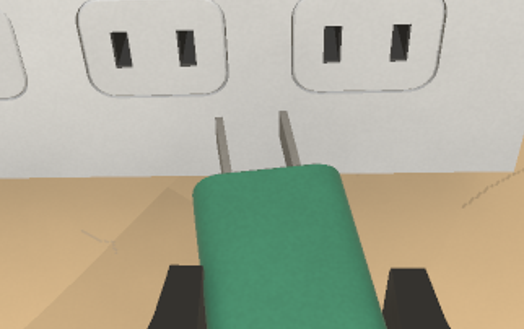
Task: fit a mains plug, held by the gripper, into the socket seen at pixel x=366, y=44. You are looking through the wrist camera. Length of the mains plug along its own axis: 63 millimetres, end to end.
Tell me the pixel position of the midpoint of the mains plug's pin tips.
[250, 124]
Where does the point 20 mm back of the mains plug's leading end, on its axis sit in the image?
[266, 198]
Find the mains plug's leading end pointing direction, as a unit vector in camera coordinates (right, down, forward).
[-0.12, -0.72, 0.68]
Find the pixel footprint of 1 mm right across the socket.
5.4
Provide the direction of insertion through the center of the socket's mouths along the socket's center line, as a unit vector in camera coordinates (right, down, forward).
[0.04, -0.67, 0.74]
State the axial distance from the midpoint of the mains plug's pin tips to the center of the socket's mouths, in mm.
5.6
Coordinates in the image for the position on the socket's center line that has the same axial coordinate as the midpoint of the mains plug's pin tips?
[369, 60]
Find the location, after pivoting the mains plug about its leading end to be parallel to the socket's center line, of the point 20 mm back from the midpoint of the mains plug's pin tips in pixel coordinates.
[248, 193]
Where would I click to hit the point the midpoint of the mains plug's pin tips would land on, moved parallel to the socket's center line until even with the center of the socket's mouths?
[251, 107]
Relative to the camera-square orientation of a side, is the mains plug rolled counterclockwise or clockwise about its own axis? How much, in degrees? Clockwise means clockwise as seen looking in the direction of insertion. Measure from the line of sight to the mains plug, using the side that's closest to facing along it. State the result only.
8.2° clockwise
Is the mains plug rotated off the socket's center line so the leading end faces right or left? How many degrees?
8.5° left
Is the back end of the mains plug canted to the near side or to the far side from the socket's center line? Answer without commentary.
Far side
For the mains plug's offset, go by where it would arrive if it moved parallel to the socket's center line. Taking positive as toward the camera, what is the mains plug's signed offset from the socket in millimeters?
-13.0 mm
